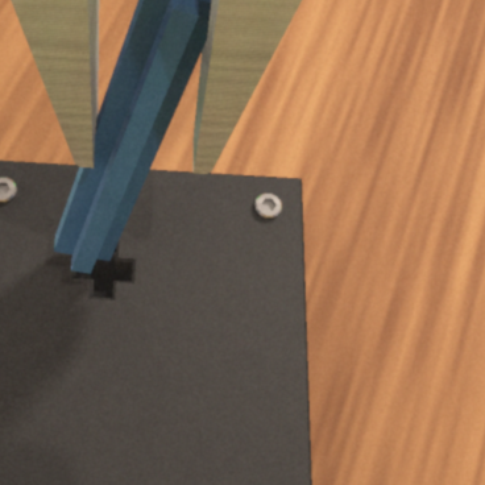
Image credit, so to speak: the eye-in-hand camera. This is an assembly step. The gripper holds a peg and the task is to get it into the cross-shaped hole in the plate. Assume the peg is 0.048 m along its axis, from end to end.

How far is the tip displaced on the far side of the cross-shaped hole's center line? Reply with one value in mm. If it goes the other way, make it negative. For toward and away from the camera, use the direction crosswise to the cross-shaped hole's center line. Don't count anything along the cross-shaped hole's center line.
1.2
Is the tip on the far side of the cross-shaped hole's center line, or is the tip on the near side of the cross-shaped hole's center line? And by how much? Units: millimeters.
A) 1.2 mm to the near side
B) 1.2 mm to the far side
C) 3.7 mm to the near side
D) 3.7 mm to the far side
B
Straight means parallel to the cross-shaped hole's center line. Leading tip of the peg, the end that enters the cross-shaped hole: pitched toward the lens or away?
Toward the lens
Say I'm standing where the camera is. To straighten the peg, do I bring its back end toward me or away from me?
Toward
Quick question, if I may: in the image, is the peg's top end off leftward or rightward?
It is off 16° rightward.
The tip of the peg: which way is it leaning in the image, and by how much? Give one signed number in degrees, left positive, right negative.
16°
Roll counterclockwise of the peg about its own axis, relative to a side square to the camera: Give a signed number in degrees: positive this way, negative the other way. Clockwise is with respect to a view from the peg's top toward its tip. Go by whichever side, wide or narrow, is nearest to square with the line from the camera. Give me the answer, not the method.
14
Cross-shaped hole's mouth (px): (104,269)
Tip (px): (81,250)
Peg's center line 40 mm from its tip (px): (164,40)
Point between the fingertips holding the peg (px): (144,153)
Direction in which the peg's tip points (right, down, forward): [-0.30, 0.67, 0.68]
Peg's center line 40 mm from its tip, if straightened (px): (67,108)
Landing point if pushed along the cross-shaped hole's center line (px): (83,263)
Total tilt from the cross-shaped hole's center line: 21 deg
